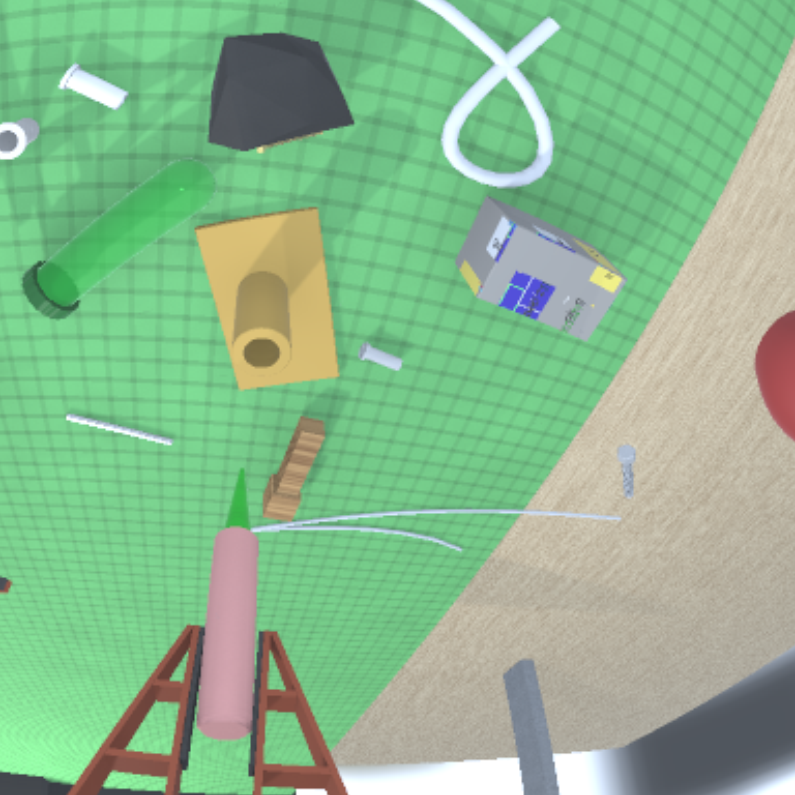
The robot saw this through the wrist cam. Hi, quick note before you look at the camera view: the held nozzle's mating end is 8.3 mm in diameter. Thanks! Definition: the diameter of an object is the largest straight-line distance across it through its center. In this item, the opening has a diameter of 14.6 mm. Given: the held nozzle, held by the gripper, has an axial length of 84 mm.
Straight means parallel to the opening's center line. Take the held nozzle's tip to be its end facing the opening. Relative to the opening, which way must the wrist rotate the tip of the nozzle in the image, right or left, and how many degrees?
Left, 2 degrees
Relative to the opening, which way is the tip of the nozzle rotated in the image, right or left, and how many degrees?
Right, 2 degrees
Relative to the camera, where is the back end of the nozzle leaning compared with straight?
Toward the camera
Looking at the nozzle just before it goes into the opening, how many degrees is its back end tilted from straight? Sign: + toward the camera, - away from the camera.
+7°
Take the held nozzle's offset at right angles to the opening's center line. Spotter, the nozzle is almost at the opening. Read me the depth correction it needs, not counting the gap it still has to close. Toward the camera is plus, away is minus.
-3.4 mm
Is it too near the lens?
Yes
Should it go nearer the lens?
No
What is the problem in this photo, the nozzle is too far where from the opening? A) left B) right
A
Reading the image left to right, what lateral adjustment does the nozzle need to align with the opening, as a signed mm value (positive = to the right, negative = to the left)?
+5.8 mm
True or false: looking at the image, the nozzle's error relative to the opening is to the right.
False
